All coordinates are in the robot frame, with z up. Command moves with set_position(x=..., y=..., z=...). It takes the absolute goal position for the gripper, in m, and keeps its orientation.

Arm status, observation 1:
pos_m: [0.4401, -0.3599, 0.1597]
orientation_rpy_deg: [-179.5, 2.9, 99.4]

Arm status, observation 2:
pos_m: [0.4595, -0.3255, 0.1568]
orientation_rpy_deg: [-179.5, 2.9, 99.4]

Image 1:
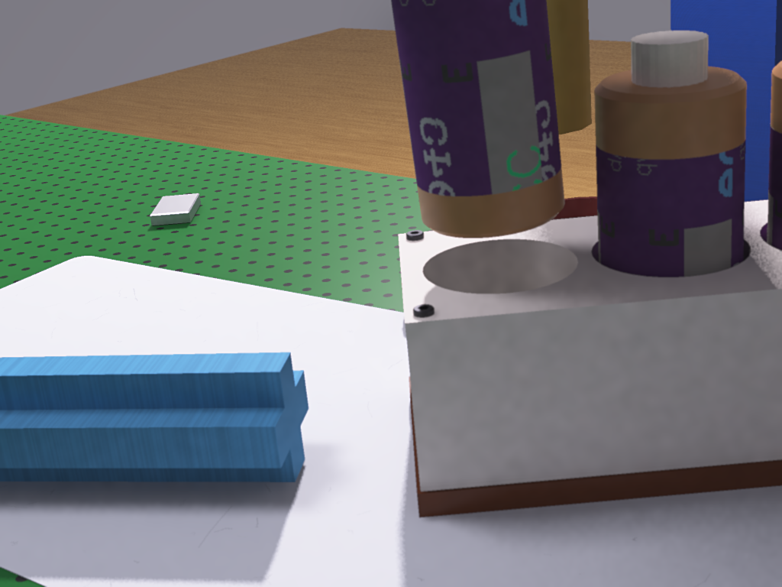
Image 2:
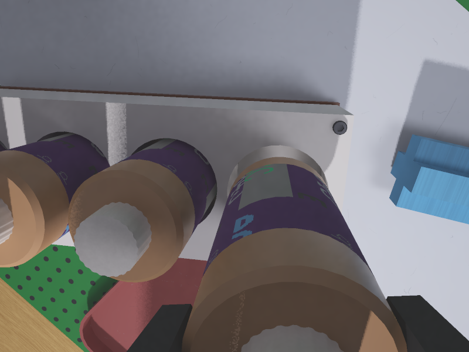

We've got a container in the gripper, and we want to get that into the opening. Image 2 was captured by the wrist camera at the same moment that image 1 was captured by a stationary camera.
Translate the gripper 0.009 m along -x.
set_position(x=0.4505, y=-0.3255, z=0.1568)
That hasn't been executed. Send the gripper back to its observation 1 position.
set_position(x=0.4401, y=-0.3599, z=0.1597)
